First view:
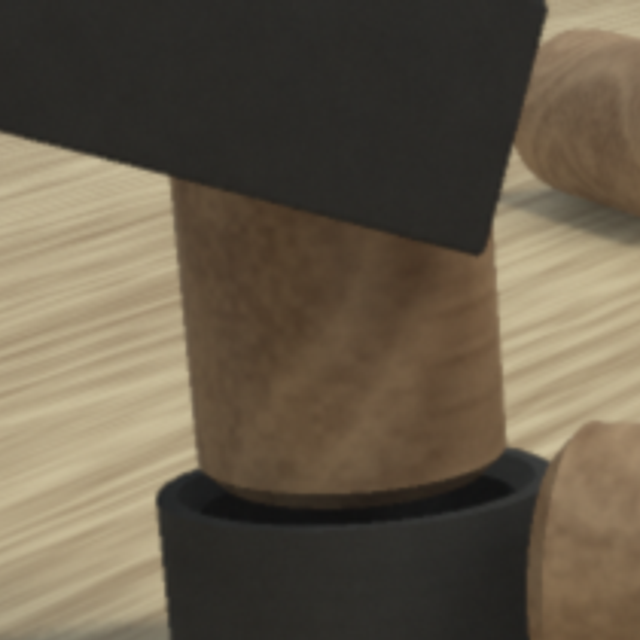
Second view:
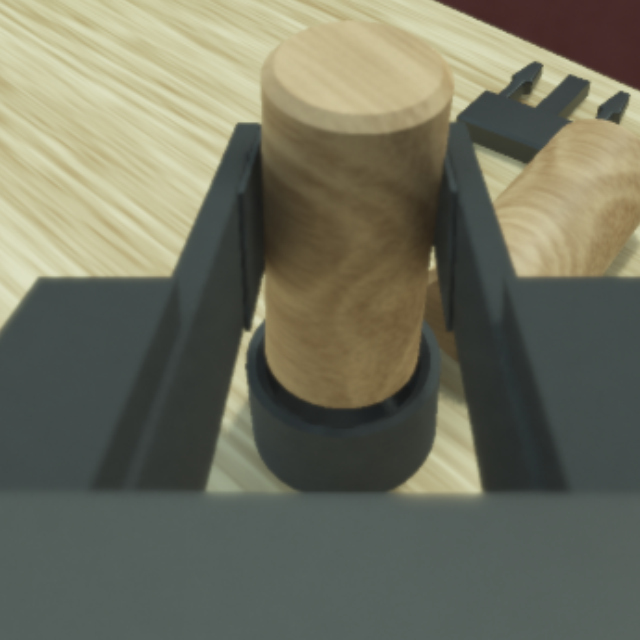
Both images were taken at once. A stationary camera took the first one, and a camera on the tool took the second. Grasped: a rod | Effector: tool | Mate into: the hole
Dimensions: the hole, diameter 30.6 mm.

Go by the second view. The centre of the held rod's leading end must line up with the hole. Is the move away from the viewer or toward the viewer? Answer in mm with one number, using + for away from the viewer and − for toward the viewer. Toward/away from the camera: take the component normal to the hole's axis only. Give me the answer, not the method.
0.1

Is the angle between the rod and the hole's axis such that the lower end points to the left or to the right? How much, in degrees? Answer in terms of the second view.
3.2° left

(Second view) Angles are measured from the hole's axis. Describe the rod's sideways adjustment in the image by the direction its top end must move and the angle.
Left, 3.2°

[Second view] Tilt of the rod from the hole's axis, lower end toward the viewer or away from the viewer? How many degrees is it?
0.9° away
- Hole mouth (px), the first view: [357, 482]
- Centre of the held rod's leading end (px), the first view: [354, 469]
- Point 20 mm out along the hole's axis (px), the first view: [340, 275]
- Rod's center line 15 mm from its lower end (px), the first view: [342, 316]
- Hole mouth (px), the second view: [343, 357]
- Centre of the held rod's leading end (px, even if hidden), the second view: [341, 353]
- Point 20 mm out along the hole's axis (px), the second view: [341, 285]
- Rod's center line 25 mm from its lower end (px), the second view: [346, 262]
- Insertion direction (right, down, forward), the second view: [0.01, 0.76, 0.64]
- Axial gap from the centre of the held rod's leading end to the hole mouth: 1.2 mm
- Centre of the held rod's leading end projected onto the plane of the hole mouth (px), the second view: [341, 357]
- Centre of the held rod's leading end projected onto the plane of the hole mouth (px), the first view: [355, 482]
